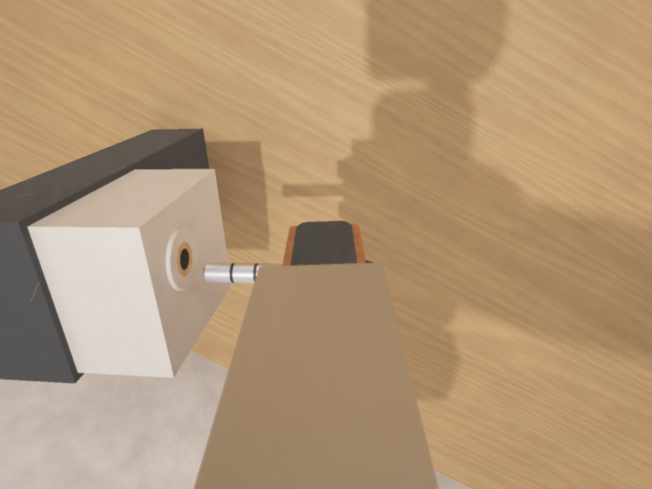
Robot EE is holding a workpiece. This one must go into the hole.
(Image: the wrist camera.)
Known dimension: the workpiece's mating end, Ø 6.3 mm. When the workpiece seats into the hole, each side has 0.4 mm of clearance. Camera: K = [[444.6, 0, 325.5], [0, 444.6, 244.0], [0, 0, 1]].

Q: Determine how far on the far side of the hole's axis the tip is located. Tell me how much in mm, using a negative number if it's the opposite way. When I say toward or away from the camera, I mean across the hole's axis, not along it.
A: -2
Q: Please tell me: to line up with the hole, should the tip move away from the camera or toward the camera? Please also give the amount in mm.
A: Away, 2 mm
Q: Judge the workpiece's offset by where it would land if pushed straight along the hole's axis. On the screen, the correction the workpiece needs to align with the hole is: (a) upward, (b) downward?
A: (a) upward
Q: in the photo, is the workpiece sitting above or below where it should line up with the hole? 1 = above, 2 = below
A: 2
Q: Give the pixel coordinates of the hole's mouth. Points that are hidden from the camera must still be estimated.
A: (184, 259)
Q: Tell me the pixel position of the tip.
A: (205, 272)
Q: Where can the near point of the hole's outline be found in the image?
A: (179, 258)
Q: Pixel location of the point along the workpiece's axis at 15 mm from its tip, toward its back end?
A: (251, 273)
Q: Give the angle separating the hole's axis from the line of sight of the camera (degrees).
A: 65°
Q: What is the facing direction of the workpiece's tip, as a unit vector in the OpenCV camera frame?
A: [-0.99, -0.01, 0.13]
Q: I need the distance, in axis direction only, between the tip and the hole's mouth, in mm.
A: 8 mm
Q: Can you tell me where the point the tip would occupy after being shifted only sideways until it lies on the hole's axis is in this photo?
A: (208, 259)
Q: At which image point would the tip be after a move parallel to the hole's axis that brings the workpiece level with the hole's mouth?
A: (180, 271)
